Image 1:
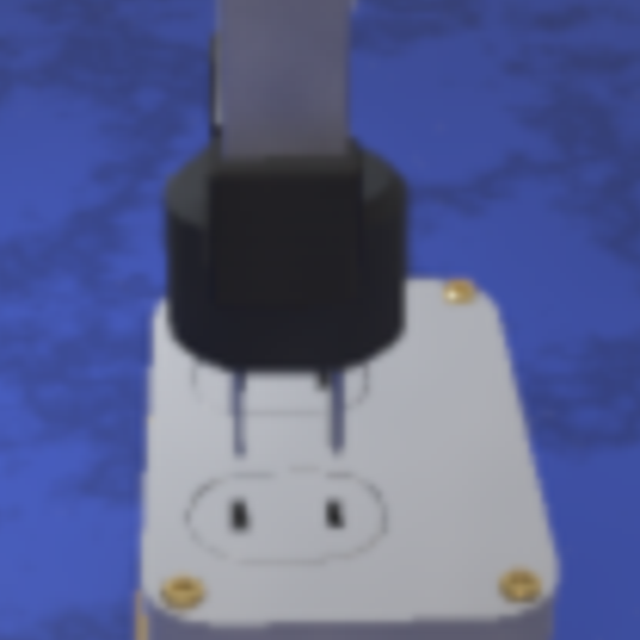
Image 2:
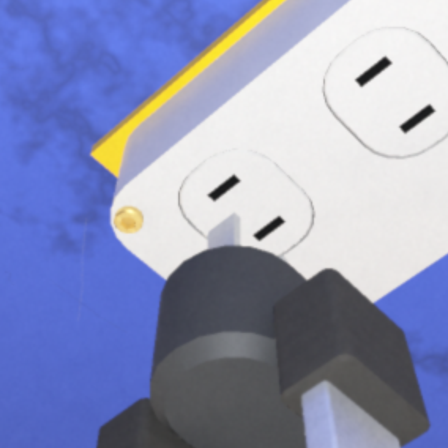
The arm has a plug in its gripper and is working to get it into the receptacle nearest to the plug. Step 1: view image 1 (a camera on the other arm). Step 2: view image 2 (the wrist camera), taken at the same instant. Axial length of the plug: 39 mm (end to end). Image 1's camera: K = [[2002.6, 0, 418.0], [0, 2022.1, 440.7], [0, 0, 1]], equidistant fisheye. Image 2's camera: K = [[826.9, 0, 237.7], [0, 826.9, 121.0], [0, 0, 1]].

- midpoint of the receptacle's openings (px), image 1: (287, 514)
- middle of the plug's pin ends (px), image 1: (287, 444)
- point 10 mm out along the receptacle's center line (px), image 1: (287, 451)
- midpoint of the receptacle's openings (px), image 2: (246, 208)
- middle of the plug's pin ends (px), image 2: (248, 244)
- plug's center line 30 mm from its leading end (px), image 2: (250, 372)
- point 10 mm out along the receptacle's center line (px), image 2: (248, 240)
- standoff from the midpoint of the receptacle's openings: 11.1 mm
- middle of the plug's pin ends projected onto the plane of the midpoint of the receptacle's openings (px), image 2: (247, 208)
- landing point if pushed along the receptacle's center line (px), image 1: (287, 514)

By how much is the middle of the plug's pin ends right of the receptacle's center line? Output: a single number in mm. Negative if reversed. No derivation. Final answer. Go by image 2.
0.0

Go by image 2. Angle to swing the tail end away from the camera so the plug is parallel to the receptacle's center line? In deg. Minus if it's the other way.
-0.4

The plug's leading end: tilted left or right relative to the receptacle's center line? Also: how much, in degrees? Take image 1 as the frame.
right, 0.2°

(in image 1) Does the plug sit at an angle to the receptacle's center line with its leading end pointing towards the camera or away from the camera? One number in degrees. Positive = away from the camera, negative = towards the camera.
0.8
